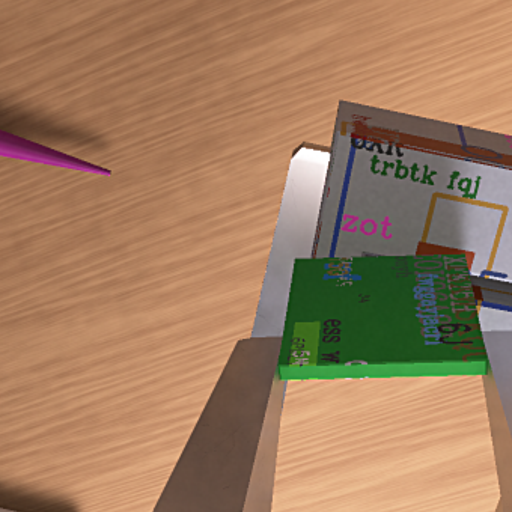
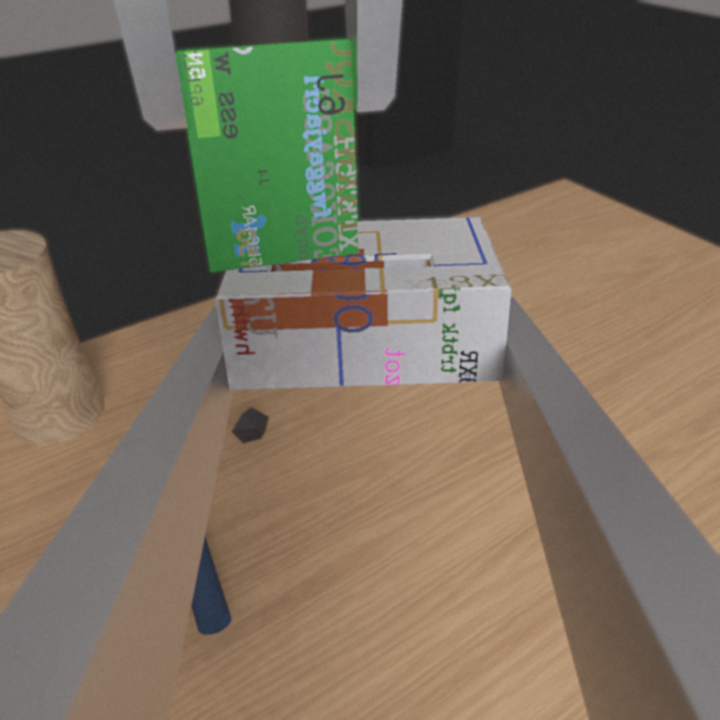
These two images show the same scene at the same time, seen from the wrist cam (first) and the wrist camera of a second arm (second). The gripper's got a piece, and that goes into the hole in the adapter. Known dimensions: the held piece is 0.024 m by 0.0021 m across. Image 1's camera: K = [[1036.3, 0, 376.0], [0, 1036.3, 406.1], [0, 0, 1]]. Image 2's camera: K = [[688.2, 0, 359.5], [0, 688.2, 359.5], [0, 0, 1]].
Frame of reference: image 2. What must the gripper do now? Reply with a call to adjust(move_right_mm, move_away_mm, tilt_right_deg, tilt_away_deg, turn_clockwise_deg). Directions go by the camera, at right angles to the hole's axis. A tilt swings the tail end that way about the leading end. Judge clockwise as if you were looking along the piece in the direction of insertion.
adjust(10.5, -2.0, 0, 0, 13)
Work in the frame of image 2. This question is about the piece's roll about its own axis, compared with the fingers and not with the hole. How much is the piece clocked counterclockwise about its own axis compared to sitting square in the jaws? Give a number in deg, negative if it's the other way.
0
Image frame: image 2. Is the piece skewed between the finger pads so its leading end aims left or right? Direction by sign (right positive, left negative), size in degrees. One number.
0
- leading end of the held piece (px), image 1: [380, 262]
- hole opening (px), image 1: [450, 284]
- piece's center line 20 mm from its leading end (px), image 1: [381, 324]
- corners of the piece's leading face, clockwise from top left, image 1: [294, 258], [465, 253], [464, 267], [295, 271]
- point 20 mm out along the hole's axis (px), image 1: [461, 348]
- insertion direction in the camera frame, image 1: [-0.01, -0.51, 0.86]
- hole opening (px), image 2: [350, 262]
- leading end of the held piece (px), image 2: [285, 260]
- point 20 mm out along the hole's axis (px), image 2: [345, 135]
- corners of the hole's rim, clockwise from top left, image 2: [272, 260], [429, 255], [431, 264], [269, 270]
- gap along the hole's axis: 0.0001 m
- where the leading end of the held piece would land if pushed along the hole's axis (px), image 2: [285, 261]
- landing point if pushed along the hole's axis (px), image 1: [380, 262]
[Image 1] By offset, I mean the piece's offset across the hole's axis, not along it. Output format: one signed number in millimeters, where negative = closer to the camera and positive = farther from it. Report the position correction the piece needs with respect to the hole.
4.5
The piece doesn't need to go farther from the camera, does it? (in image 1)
Yes, it does.
